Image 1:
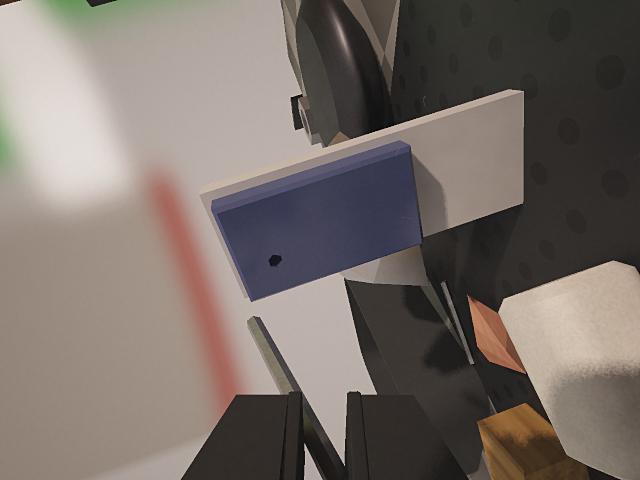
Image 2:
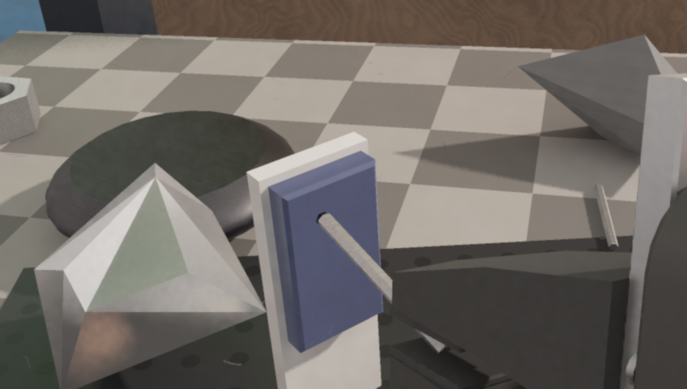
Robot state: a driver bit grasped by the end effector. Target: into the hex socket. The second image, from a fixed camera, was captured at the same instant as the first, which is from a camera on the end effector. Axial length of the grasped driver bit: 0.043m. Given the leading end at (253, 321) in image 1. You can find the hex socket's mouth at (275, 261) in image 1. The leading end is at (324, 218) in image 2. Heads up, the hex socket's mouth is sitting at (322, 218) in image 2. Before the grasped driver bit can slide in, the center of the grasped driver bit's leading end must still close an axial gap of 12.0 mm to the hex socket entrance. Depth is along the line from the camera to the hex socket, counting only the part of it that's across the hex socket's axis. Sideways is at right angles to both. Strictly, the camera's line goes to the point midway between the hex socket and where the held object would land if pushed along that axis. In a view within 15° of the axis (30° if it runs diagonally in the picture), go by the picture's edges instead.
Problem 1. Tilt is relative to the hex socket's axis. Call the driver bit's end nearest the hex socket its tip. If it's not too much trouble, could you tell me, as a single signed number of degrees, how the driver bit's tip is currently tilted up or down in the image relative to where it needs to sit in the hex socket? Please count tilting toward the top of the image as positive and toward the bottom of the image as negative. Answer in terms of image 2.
+8°
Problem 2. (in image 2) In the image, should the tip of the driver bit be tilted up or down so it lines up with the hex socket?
down
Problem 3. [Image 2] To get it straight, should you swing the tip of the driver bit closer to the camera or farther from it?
farther
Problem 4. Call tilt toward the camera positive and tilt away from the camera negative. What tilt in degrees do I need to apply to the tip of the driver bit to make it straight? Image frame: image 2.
-11°
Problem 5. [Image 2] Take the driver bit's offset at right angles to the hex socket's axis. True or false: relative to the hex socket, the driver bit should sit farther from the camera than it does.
True
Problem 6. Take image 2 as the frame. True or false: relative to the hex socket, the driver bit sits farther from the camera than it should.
False
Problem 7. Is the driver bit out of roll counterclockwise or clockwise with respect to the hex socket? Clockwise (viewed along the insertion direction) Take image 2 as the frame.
clockwise
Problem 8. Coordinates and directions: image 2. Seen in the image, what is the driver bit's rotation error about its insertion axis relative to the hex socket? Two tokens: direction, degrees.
clockwise 14
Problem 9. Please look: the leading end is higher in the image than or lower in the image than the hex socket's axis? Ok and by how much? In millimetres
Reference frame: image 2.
0 mm
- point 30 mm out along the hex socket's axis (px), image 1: (293, 340)
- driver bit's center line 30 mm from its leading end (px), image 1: (304, 418)
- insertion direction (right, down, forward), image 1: [-0.21, -0.43, 0.88]
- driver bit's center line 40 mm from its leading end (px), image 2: (435, 339)
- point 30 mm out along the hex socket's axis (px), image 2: (396, 275)
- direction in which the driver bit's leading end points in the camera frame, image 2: [-0.57, -0.58, 0.58]
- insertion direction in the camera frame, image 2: [-0.56, -0.40, 0.72]
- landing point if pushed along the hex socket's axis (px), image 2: (296, 197)
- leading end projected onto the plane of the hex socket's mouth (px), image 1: (250, 292)
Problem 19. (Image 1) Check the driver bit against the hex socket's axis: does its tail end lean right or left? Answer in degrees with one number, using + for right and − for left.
13
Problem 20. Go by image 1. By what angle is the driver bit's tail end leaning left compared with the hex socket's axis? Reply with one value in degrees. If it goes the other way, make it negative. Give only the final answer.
-13
